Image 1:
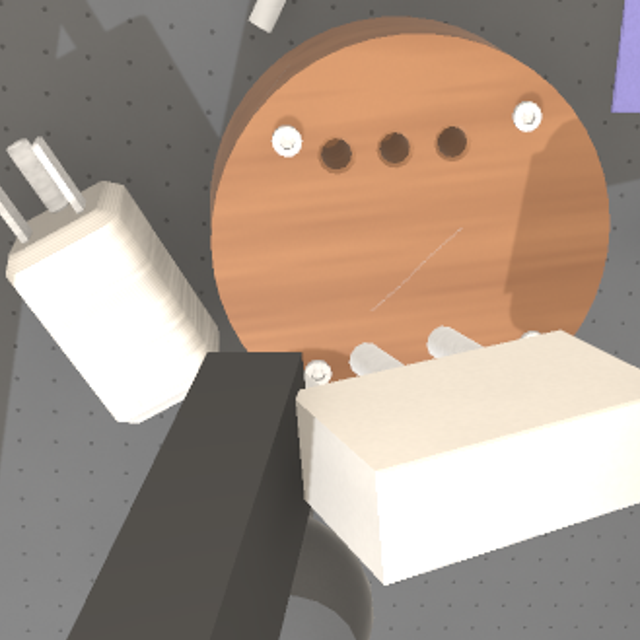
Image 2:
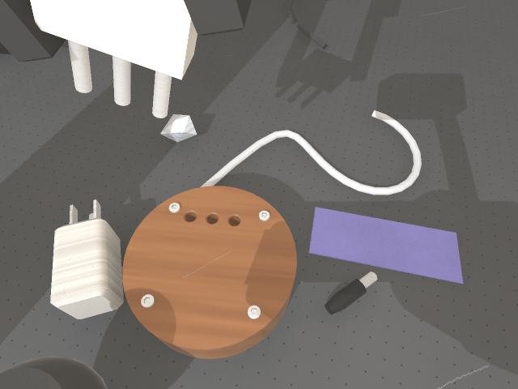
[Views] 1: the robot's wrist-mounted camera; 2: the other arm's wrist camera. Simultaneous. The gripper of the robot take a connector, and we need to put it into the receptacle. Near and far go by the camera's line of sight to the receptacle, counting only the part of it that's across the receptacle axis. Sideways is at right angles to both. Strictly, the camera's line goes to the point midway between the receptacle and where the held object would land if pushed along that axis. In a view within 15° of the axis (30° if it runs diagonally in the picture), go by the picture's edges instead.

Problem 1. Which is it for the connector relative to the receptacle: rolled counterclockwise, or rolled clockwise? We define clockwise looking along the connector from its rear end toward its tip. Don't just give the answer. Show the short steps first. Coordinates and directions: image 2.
Across its tip, its midline runs from [76, 85] to [166, 115]
Matched to the receptacle, that would run from [75, 86] to [166, 114]
So it's rolled about 2° clockwise
Answer: Clockwise
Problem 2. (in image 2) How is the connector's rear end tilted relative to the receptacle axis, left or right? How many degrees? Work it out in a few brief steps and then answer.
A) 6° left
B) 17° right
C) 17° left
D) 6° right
Tip at [122, 100]
30 mm back along its center line: [120, 7]
If it were straight, that would be at [81, 2]
The difference has a component of 36.5 px right
At about 4.24 px/mm, that's 36.5 / 4.24 = 8.6 mm
Its rear end leans asin(8.6 / 30) = 17° that way, so its tip points left
Answer: B
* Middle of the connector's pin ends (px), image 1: [365, 359]
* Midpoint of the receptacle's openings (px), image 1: [395, 148]
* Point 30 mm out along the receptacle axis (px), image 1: [421, 187]
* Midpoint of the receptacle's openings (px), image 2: [212, 218]
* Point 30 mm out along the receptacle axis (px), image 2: [205, 185]
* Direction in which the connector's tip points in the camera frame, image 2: [-0.31, 0.55, 0.78]
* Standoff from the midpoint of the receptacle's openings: 83.8 mm
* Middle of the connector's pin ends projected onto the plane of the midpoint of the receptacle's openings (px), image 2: [175, 227]
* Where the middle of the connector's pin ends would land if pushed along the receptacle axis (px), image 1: [310, 195]
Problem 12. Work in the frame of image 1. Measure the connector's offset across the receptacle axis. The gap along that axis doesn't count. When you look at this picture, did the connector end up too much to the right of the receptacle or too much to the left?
left
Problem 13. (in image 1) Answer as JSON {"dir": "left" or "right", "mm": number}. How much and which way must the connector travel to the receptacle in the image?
{"dir": "right", "mm": 19.7}
